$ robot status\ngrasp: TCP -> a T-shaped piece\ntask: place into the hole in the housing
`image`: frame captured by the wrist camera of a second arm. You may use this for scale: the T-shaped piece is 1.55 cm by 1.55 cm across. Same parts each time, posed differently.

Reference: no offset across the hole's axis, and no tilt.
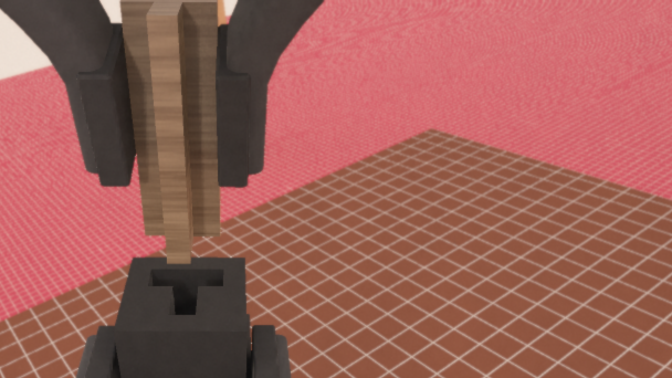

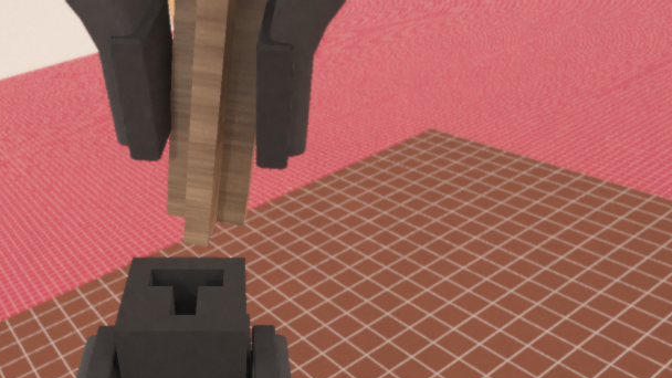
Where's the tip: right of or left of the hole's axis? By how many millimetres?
Right, 4.3 mm

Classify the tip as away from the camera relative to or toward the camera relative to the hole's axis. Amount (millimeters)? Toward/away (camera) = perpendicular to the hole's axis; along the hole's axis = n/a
Toward, 2.7 mm

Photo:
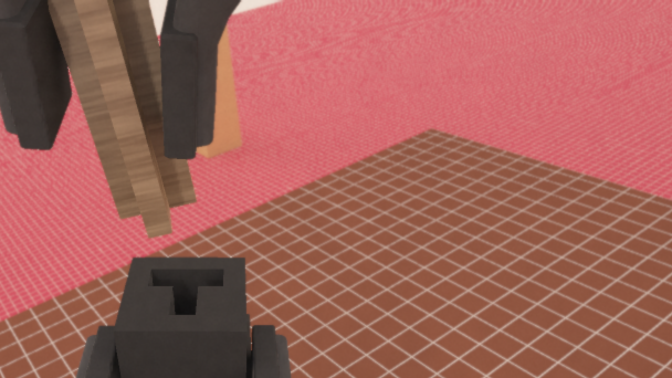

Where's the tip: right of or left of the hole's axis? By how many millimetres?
Left, 4.1 mm

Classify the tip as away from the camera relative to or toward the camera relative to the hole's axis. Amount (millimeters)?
Toward, 1.0 mm

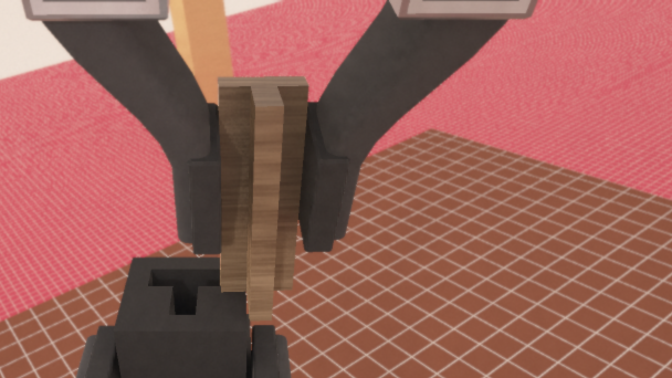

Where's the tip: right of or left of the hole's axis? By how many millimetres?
Right, 15.6 mm

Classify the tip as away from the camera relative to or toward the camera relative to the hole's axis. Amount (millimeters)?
Toward, 2.9 mm

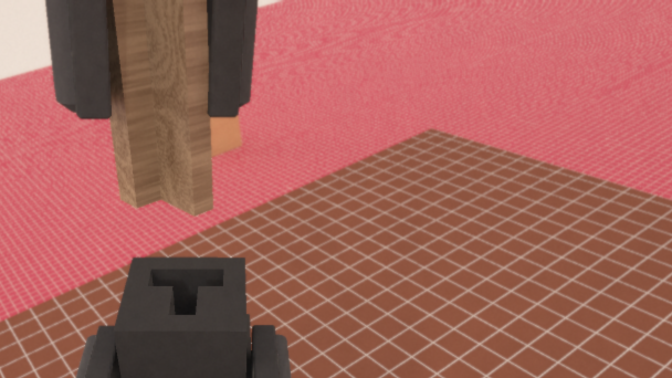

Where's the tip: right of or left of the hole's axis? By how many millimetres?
Left, 0.3 mm

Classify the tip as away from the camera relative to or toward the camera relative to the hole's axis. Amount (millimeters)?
Toward, 1.6 mm

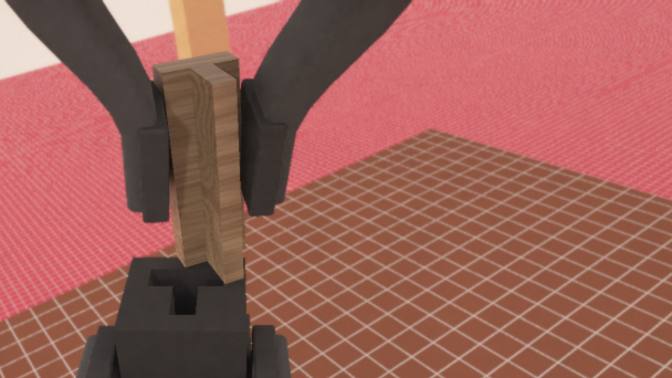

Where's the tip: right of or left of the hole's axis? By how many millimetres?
Right, 8.1 mm

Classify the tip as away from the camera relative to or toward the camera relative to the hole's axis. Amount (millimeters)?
Away, 9.5 mm

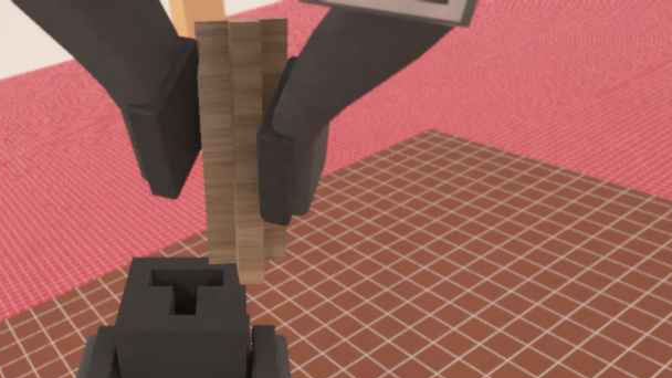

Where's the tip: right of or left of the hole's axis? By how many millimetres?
Right, 13.2 mm

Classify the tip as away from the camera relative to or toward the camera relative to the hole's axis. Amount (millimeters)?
Toward, 6.8 mm

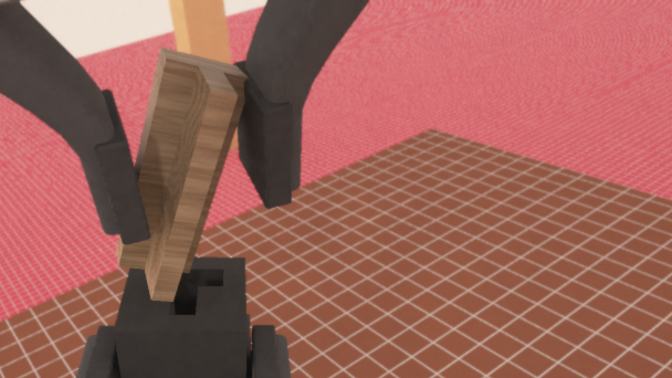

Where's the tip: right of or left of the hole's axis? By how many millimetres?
Left, 5.8 mm
